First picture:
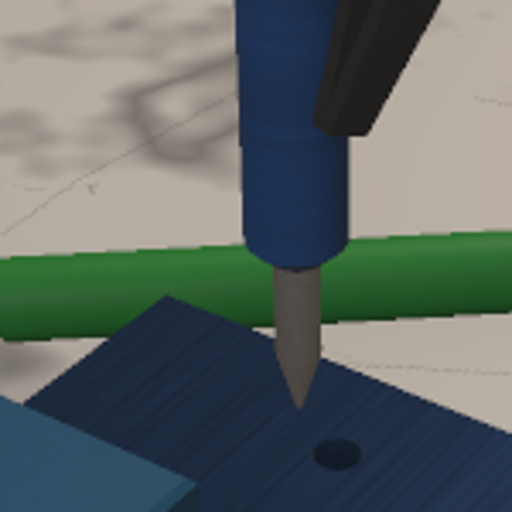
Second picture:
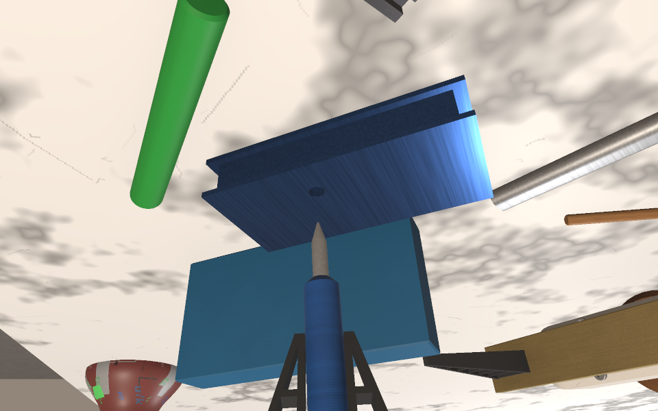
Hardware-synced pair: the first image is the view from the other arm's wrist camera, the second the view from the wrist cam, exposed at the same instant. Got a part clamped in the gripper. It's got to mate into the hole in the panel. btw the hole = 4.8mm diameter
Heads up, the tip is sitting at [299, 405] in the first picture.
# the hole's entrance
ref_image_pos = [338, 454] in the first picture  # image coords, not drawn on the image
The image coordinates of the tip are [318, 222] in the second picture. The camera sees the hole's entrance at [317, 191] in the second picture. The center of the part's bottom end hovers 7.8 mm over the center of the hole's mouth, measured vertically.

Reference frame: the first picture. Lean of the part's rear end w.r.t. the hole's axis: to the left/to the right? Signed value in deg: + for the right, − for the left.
0
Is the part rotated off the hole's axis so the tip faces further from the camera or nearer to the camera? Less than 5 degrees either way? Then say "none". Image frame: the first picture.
none
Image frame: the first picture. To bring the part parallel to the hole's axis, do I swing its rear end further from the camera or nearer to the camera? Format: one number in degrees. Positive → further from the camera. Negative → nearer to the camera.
1
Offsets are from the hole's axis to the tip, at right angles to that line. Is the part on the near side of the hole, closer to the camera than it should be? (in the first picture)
Yes
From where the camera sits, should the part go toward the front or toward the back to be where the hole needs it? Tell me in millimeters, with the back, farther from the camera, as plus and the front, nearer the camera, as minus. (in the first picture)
+2 mm
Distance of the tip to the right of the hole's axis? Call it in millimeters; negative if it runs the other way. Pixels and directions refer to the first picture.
-4
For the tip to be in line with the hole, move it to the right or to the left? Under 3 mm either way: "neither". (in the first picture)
Right
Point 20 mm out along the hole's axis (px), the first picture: [337, 283]
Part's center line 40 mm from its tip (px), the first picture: [292, 23]
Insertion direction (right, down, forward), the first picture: [-0.02, 0.82, 0.57]
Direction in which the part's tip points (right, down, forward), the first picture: [-0.02, 0.81, 0.59]
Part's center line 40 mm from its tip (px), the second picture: [325, 369]
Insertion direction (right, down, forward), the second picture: [-0.04, -0.84, 0.54]
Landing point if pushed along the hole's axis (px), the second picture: [317, 200]
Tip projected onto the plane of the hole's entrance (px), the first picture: [300, 469]
